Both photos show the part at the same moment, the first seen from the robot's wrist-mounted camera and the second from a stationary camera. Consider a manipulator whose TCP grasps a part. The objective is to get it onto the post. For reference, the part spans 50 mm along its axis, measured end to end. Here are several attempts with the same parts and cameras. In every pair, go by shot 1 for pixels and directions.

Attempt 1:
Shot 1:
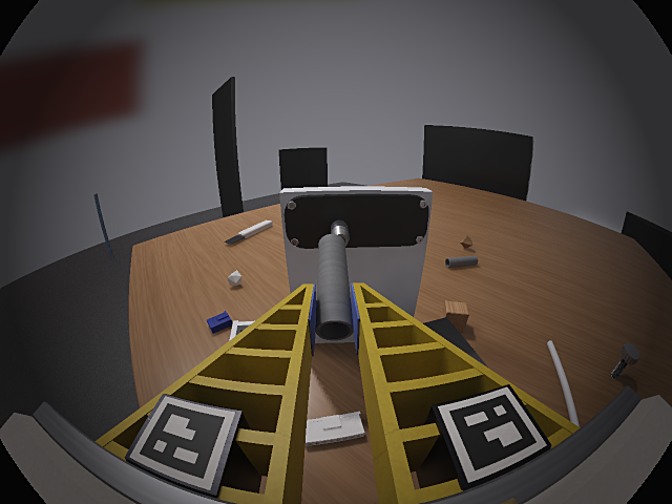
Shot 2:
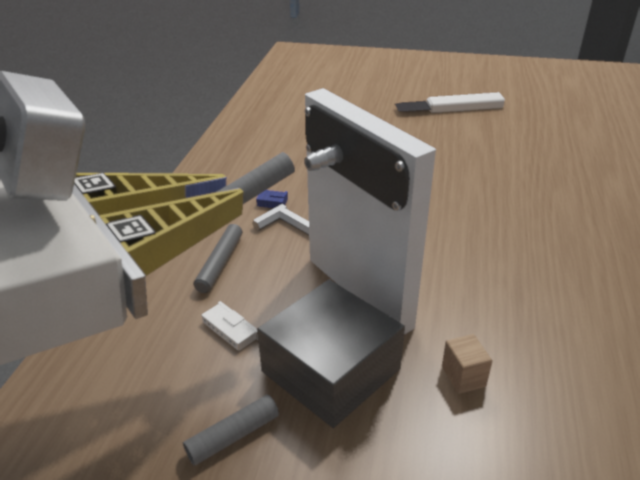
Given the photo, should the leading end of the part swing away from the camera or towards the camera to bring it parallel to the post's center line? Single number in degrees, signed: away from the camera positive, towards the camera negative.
13.2

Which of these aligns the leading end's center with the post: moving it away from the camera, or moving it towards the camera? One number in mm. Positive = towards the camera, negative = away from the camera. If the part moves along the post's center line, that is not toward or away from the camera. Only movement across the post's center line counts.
-2.7

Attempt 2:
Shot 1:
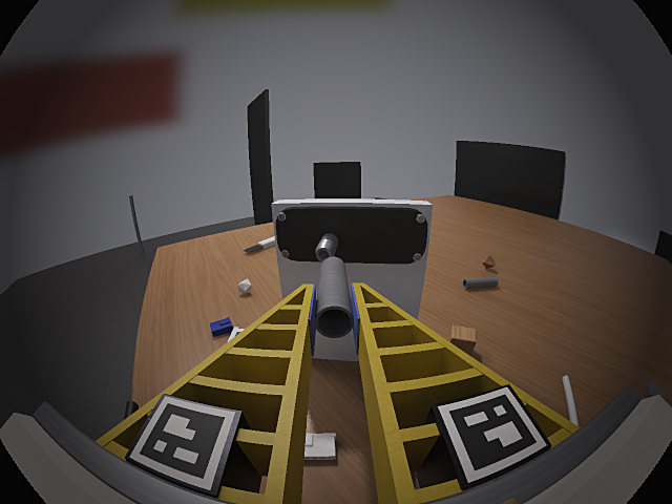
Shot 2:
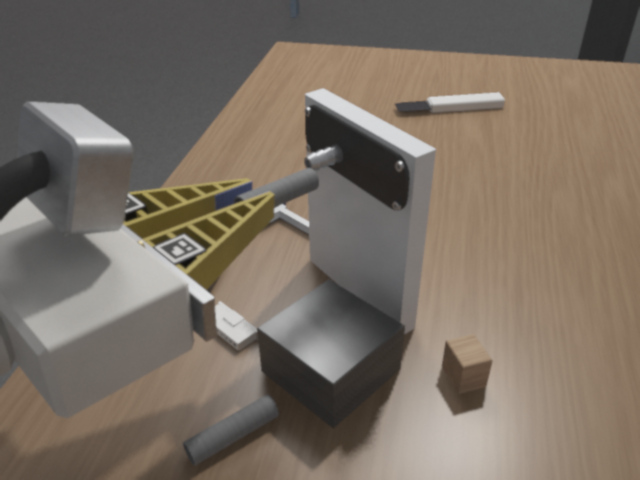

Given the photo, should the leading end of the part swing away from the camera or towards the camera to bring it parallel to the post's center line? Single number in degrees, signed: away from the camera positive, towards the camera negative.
-6.9

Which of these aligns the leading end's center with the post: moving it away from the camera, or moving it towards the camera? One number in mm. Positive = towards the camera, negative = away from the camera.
4.8

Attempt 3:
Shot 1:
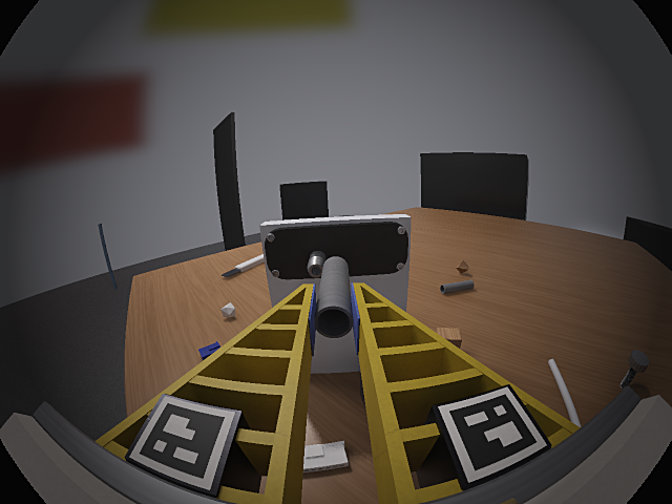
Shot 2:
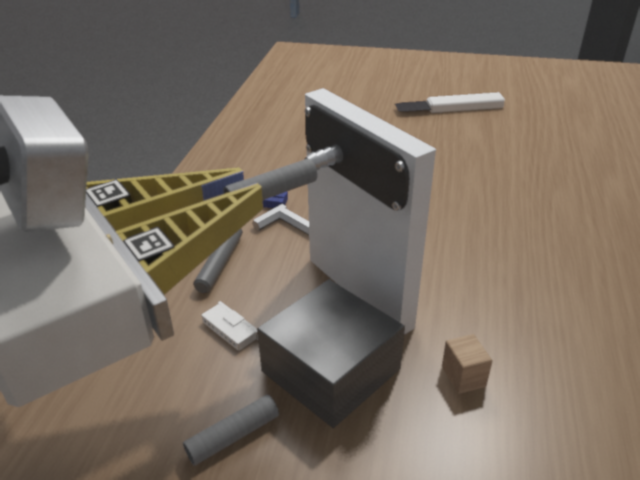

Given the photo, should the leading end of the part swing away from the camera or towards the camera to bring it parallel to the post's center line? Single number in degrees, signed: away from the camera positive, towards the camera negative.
0.4

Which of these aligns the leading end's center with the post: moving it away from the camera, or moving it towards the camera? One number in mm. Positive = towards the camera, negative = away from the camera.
-4.3

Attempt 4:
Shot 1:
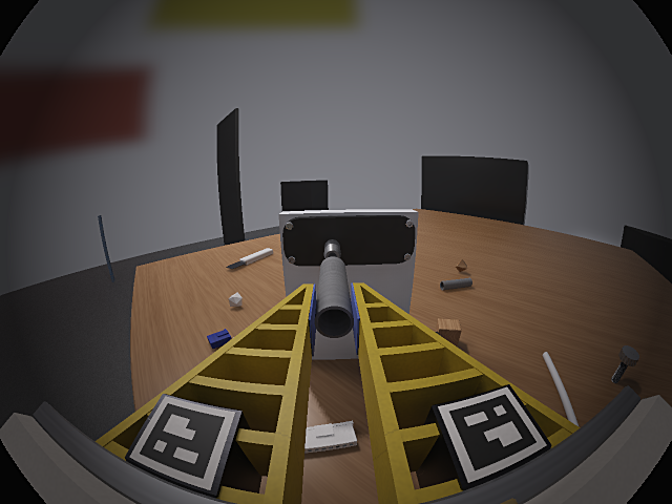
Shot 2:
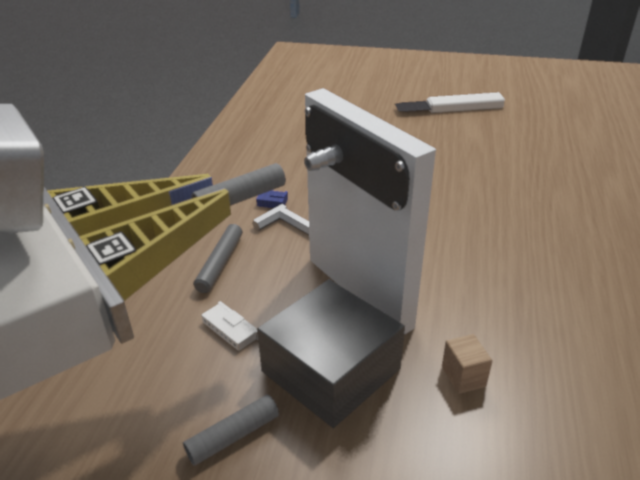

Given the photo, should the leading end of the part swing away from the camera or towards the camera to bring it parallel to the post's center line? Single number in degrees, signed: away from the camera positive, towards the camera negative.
0.0

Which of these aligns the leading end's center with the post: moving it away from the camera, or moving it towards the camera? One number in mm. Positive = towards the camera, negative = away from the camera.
0.0

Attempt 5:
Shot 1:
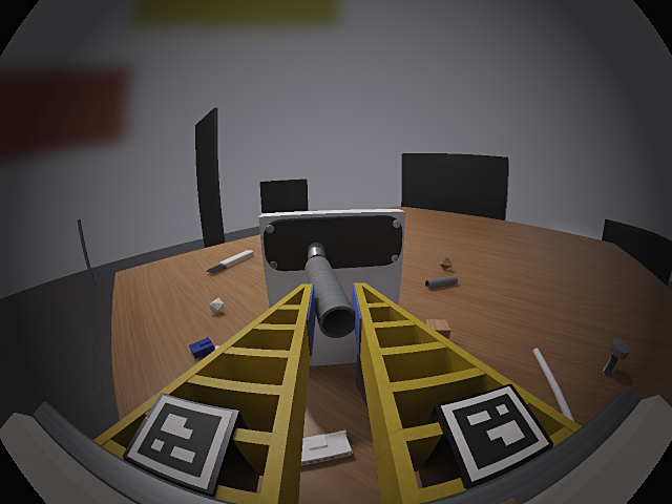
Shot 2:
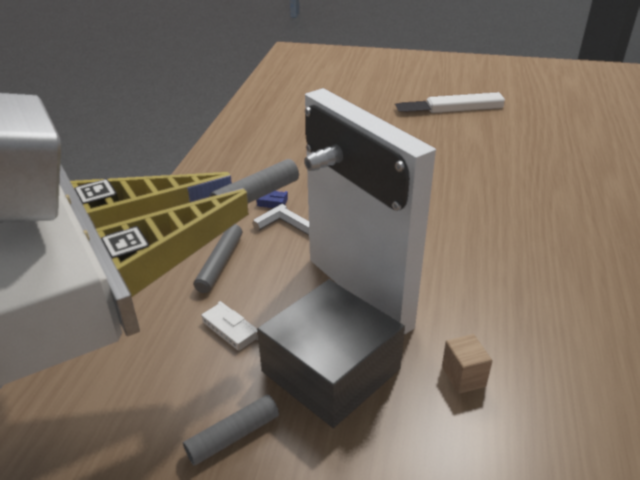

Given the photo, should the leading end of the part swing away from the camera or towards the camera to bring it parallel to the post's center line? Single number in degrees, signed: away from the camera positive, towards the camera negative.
0.8

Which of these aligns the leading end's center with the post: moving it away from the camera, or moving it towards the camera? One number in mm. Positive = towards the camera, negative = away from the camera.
-0.1
